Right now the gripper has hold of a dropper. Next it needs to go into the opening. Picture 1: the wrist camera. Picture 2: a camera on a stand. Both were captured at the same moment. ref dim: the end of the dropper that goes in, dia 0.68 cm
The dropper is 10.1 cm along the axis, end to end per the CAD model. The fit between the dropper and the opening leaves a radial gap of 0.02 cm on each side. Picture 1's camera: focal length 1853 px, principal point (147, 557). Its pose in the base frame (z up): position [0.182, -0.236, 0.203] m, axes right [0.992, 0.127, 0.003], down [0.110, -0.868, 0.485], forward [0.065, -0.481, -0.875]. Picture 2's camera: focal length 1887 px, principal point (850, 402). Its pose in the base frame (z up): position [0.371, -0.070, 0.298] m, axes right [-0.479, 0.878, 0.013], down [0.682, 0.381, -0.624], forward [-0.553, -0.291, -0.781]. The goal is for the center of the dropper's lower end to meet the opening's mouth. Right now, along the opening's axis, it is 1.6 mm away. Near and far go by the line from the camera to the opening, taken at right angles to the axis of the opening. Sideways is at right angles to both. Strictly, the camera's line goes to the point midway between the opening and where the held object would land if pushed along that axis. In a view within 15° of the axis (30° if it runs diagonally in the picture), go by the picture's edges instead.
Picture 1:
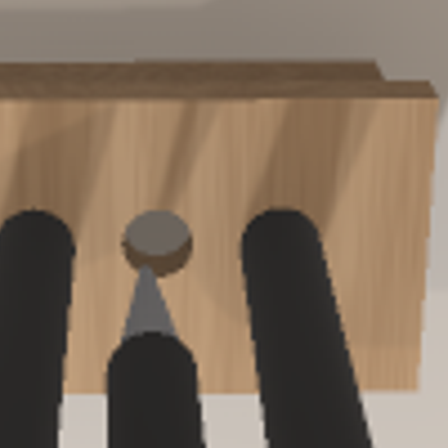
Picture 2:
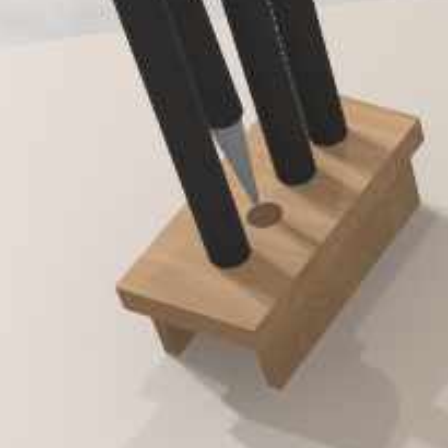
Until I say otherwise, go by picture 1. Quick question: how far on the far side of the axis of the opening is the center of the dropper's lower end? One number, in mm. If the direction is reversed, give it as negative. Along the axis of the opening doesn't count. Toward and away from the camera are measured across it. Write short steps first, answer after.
Picture 1: tip at (145, 271), opening at (157, 244)
Picture 2: tip at (256, 202), opening at (264, 215)
Let g be the gap along the axis, d the offset away from picture 1's camera, and s the offset to the right in picture 1
s ≈ -1.2 mm
In picture 1 it looks 2.7 mm out along the axis: 0.33 g + 0.94 d + 0.01 s = 2.7
In picture 2 it looks 2.9 mm out along the axis: 0.73 g + 0.47 d - 0.5 s = 2.9
Solving: g = 1.7 mm, d = 2.3 mm
Answer: 2.3
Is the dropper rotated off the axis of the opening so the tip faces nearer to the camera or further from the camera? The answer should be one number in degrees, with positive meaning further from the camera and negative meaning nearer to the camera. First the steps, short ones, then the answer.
Tip at (145, 271)
30 mm back along its center line: (153, 402)
If it were straight, that would be at (146, 391)
The difference has a component of 10.4 px further from the camera
At about 10.48 px/mm, that's 10.4 / 10.48 = 1.0 mm
Its tail end leans asin(1.0 / 30) = 2° that way, so its tip points nearer to the camera
Answer: -2
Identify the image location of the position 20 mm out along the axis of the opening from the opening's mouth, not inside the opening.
(159, 317)
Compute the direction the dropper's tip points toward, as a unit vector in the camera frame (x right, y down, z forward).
[-0.02, -0.51, 0.86]
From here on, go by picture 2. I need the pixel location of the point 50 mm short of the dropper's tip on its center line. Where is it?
(180, 9)
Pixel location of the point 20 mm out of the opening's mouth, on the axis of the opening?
(241, 142)
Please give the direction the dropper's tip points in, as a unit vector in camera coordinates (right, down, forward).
[0.02, 0.62, 0.78]
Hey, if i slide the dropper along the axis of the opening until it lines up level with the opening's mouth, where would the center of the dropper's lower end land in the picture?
(258, 208)
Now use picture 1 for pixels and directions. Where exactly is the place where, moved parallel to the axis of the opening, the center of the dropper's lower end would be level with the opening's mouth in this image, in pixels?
(145, 266)
